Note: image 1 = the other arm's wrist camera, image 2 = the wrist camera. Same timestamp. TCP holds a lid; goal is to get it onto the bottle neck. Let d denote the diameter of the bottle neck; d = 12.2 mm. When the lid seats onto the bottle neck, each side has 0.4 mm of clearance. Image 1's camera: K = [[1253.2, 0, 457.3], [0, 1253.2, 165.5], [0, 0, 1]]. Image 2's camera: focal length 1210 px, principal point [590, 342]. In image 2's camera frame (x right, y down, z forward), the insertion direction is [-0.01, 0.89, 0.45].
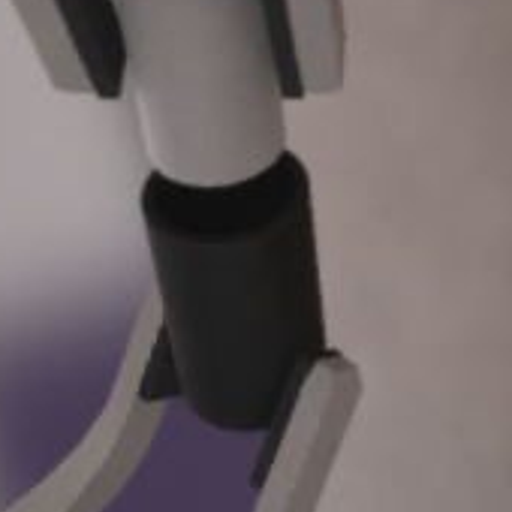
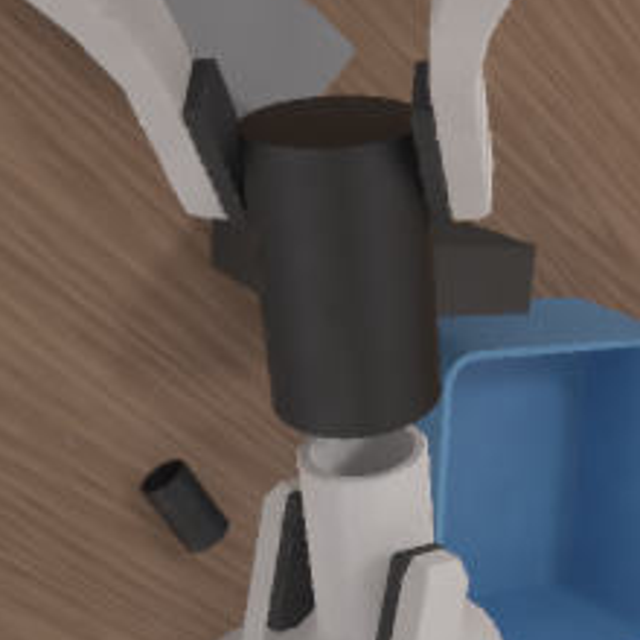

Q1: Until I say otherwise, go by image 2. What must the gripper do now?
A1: It's lined up and straight, so push it straight on.
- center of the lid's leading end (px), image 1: [225, 187]
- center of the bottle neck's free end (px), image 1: [217, 142]
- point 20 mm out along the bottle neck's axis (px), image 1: [242, 296]
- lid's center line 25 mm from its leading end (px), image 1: [254, 364]
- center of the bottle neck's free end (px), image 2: [362, 447]
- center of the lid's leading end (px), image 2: [358, 397]
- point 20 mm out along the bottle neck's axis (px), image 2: [344, 251]
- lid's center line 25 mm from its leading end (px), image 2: [334, 136]
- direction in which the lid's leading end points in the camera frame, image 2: [-0.01, 0.89, 0.45]
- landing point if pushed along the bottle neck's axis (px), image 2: [362, 447]
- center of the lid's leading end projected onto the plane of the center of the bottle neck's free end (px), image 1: [217, 142]
